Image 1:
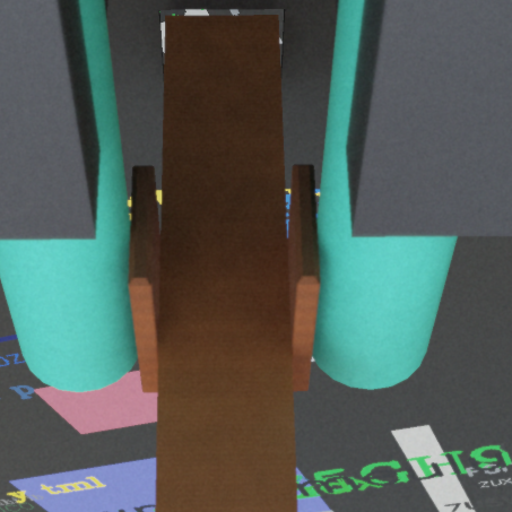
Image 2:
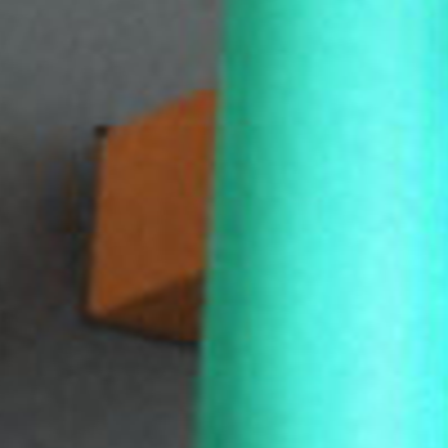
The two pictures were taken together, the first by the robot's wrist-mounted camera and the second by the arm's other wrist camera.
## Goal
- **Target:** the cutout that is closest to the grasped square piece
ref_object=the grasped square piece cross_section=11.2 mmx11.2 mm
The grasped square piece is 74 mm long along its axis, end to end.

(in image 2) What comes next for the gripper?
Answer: It's lined up and straight, so slide it straight in.
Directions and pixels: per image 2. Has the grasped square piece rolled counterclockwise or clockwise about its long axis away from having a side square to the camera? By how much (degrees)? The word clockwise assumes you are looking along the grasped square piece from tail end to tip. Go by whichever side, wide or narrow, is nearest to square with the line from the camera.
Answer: 31 degrees clockwise
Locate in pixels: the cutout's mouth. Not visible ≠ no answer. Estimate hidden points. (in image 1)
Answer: [222, 52]
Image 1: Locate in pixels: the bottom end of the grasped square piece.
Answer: [222, 53]
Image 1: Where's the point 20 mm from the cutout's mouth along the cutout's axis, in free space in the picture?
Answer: [223, 213]
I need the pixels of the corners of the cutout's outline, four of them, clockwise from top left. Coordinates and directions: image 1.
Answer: [158, 9], [285, 9], [281, 91], [164, 92]
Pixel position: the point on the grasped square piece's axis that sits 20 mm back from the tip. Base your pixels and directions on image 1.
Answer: [223, 214]
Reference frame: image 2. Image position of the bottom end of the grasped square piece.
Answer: [174, 244]
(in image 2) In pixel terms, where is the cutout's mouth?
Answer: [172, 245]
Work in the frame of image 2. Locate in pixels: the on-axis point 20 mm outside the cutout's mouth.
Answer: [386, 159]
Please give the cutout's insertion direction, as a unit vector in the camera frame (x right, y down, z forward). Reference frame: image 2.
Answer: [-0.69, 0.33, 0.64]
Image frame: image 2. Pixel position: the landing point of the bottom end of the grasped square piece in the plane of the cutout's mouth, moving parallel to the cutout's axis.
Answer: [173, 245]
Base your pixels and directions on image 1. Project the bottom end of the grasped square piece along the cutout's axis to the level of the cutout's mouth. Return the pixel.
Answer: [222, 52]
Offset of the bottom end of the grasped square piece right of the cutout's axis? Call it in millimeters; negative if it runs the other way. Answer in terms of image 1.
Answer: 0.0
